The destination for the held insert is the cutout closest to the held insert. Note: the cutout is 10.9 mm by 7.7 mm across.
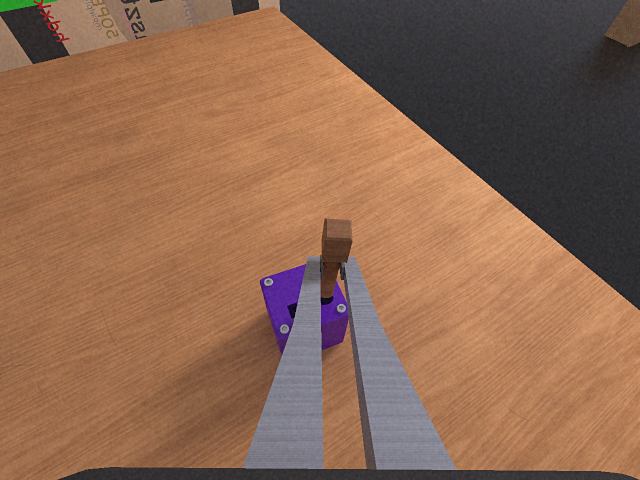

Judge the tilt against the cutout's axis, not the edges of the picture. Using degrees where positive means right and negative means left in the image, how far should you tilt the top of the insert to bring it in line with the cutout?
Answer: -3°
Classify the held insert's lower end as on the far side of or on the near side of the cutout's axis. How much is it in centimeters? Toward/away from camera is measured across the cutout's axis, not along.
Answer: Near side, 0.05 cm
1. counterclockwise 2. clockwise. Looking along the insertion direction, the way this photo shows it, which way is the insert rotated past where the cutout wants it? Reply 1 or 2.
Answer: 2
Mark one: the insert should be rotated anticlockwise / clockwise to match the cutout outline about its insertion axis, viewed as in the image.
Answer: anticlockwise
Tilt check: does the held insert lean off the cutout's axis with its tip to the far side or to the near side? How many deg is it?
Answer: Near side, 3°
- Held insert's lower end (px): (325, 293)
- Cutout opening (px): (325, 299)
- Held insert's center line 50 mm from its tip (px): (334, 248)
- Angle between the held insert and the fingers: 62°
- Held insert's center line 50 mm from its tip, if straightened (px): (329, 252)
